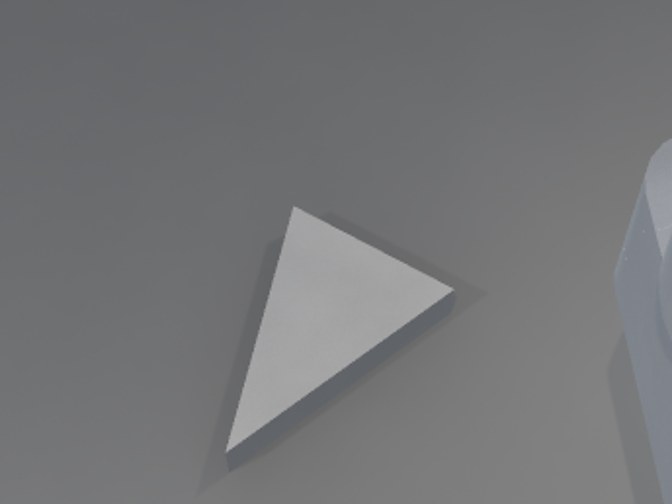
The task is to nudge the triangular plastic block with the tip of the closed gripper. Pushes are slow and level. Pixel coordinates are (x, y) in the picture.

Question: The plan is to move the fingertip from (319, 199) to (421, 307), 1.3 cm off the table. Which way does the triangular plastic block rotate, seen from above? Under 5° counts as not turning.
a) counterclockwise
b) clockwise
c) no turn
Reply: b
